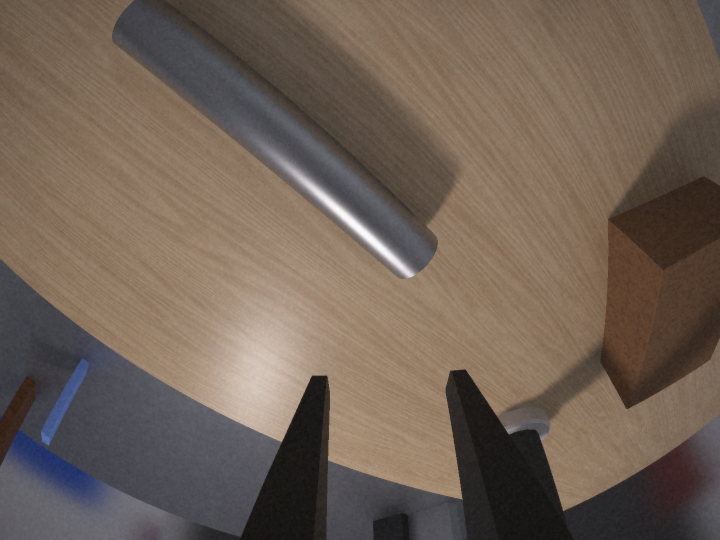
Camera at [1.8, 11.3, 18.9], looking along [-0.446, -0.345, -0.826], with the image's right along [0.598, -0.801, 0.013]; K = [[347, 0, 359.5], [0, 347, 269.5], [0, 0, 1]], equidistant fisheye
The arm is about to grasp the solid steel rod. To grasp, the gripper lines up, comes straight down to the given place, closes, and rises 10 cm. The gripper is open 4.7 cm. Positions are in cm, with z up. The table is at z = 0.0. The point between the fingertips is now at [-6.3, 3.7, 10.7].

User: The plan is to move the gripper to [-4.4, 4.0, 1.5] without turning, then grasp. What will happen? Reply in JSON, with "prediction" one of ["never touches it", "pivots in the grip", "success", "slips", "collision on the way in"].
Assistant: {"prediction": "collision on the way in"}
